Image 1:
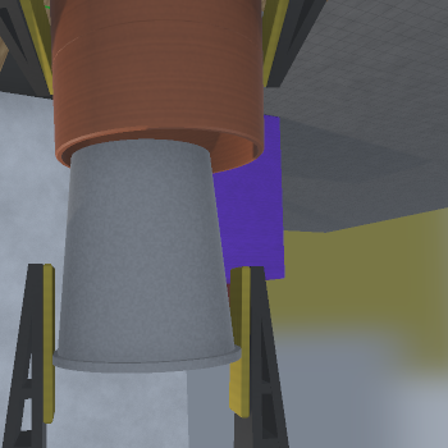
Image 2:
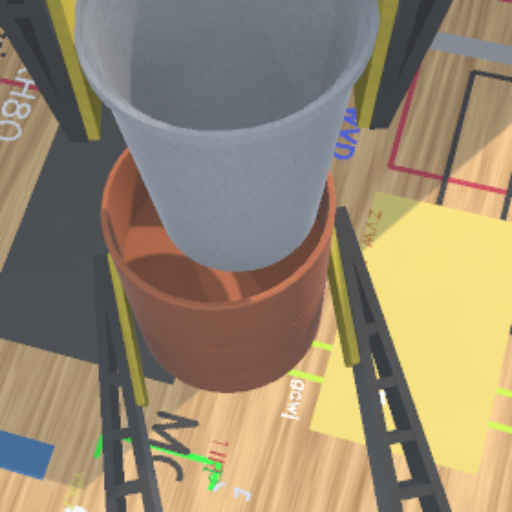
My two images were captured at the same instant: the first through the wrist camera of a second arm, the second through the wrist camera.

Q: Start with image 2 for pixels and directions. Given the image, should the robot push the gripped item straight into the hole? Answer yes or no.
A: Yes. It's lined up and straight, so guide it straight in.
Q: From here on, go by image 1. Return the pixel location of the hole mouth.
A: (159, 158)
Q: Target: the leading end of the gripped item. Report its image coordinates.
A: (140, 158)
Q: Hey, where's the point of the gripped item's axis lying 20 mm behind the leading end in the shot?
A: (143, 242)
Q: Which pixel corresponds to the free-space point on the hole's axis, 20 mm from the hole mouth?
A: (161, 241)
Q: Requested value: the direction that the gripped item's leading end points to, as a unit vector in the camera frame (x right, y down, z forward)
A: [-0.03, -1.00, -0.04]
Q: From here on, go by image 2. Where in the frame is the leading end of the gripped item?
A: (238, 201)
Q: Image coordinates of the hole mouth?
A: (216, 202)
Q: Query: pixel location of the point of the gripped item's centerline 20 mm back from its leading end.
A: (233, 136)
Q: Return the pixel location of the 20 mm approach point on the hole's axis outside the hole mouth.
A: (208, 136)
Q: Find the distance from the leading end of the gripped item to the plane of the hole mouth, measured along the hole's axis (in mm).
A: 0.2
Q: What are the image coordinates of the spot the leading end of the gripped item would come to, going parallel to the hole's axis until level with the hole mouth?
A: (238, 202)
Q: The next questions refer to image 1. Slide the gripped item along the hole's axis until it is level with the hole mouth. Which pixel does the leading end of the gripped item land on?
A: (140, 157)
